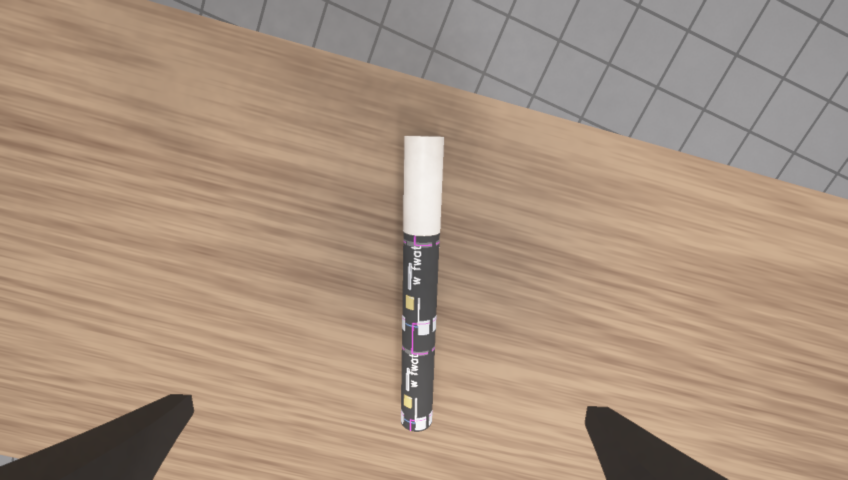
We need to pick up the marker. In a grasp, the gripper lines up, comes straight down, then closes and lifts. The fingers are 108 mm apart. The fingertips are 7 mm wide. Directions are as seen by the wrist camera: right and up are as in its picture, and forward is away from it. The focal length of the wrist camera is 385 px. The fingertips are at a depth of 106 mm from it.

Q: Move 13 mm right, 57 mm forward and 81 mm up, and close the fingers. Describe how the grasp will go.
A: It's held firmly, and lifts cleanly.
